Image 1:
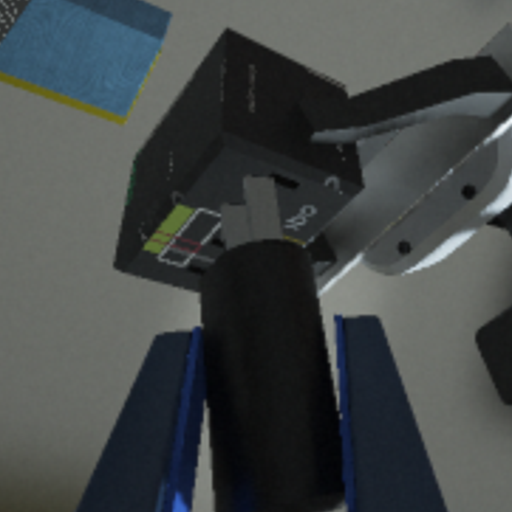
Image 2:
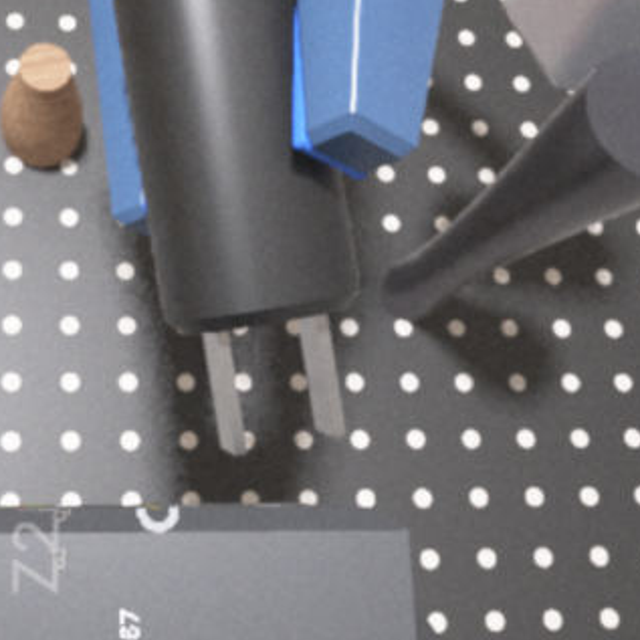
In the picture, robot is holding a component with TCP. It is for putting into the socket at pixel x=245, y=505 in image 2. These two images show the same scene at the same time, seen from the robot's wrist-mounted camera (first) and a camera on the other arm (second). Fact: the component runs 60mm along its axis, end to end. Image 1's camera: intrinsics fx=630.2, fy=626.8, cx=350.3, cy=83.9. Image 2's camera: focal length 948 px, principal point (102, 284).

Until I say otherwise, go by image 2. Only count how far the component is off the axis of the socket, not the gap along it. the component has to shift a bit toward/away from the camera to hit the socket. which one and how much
toward, 11.0 mm
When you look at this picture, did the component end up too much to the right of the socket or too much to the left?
right
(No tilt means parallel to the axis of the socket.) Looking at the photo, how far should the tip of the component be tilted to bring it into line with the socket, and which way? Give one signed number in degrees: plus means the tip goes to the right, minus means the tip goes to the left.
-7°
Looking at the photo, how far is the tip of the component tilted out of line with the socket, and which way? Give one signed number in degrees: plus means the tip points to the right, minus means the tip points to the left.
7°
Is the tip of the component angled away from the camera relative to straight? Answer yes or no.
yes
